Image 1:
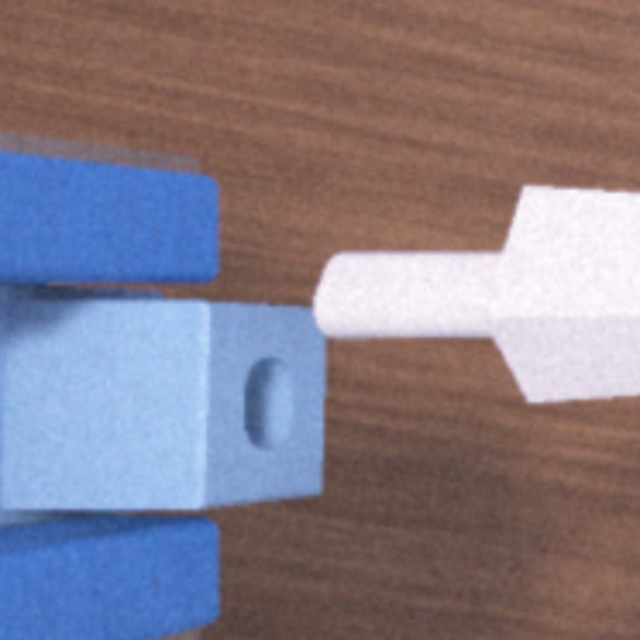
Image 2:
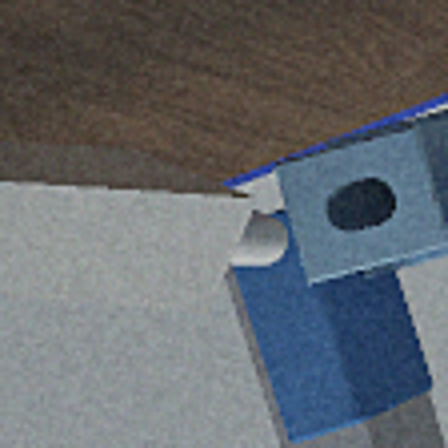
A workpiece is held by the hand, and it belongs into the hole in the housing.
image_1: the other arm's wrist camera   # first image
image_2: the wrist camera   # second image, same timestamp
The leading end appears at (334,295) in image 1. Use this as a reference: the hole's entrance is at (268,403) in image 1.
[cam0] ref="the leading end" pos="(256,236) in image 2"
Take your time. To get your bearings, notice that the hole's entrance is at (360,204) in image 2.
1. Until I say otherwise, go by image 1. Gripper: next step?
Swing the workpiece's back end 10° to the near side, pivoting on its leading end. Twist it 36° counterclockwise, as seen from its back end. Shift the workpiece 8.6 mm toward the bottom of the picture. Then guide it straight in.
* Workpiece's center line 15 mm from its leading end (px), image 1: (536,294)
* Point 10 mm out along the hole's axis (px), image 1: (392,403)
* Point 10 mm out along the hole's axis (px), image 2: (314,216)
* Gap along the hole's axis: 5.4 mm
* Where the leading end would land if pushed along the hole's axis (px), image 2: (282,229)
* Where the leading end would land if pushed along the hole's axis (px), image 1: (268,295)
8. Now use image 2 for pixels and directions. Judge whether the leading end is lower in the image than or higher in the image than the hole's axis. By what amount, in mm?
0.5 mm lower
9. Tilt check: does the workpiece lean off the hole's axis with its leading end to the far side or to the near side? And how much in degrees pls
1° to the near side
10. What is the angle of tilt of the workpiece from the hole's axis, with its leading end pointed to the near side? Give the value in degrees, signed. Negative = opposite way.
1
